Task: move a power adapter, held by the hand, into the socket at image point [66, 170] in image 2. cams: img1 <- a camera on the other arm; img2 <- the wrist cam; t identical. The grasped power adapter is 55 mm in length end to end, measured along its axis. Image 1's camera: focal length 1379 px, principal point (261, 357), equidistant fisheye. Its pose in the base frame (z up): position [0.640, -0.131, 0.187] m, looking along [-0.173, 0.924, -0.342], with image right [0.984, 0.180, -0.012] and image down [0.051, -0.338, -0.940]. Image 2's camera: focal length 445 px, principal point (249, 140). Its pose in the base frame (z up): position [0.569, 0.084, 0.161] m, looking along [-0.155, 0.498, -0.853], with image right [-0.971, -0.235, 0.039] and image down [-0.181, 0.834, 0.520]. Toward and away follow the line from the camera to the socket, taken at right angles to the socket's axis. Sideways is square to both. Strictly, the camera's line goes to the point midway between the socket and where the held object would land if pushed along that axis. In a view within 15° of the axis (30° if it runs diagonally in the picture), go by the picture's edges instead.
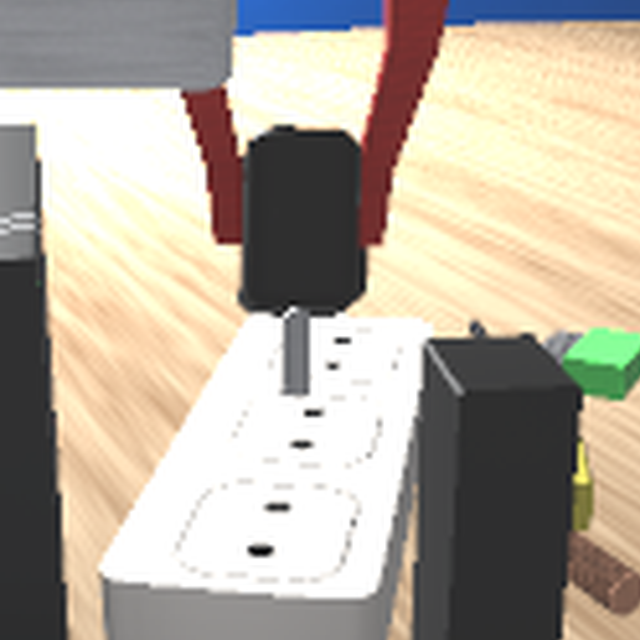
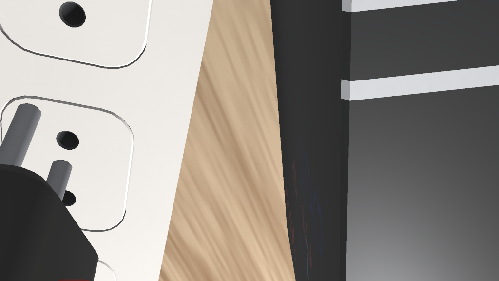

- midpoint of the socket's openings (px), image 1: (308, 427)
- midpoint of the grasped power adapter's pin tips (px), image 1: (294, 396)
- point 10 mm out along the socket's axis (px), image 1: (308, 387)
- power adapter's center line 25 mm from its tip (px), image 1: (296, 279)
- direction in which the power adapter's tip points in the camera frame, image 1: [-0.02, 1.00, -0.03]
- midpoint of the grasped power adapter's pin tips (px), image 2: (48, 138)
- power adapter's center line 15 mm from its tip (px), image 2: (25, 200)
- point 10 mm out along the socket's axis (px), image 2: (53, 194)
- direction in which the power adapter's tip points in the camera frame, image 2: [0.02, -0.80, 0.60]
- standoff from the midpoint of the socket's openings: 15 mm
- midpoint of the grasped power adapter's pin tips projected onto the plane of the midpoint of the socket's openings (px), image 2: (69, 105)
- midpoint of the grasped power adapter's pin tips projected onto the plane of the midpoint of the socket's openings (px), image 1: (294, 462)
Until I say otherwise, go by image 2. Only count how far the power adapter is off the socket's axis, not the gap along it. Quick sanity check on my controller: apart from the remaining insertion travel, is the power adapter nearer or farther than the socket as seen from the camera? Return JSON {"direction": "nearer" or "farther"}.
{"direction": "nearer"}
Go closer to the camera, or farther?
Farther.
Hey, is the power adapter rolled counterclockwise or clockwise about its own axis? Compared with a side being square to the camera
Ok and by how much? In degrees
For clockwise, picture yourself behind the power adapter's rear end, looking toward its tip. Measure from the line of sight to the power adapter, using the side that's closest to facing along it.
30.2° counterclockwise
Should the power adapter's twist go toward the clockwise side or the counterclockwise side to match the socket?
clockwise
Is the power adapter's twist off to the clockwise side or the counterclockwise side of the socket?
counterclockwise
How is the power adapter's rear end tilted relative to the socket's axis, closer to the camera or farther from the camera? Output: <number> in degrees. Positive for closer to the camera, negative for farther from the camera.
-19.5
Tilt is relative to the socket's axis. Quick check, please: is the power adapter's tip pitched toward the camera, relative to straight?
Yes
